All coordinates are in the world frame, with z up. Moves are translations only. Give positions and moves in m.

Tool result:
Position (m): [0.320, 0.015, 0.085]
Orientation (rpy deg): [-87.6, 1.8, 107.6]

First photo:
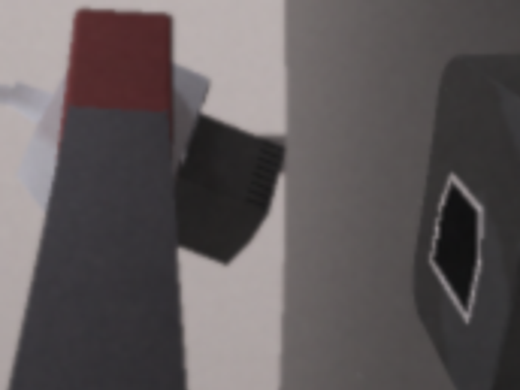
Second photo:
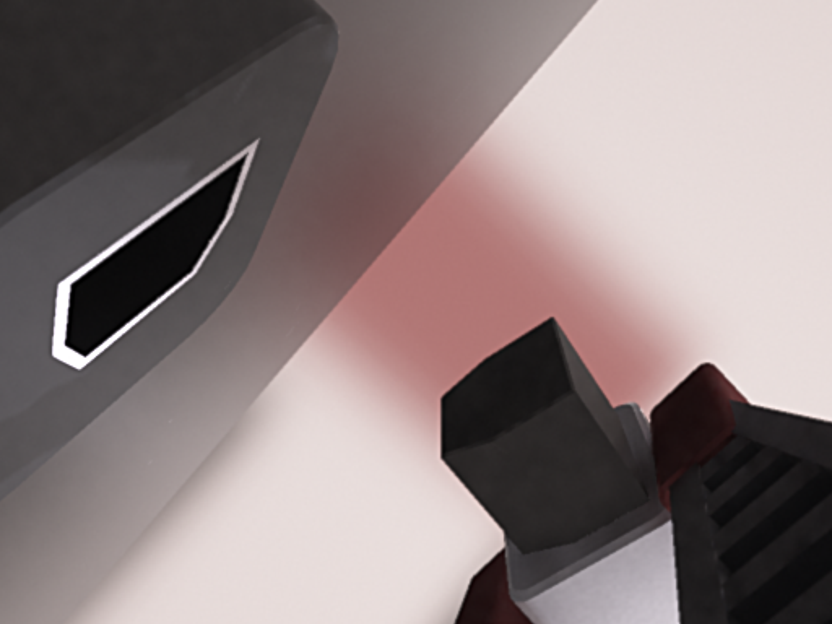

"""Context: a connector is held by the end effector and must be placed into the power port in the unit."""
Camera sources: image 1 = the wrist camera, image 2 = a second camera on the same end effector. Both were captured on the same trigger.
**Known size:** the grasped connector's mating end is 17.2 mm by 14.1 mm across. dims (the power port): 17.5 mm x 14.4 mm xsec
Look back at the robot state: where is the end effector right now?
[0.320, 0.015, 0.085]

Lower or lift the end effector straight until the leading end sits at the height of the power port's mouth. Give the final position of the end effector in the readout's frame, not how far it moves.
[0.320, 0.015, 0.059]

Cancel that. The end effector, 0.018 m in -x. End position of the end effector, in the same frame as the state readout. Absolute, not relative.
[0.302, 0.015, 0.085]
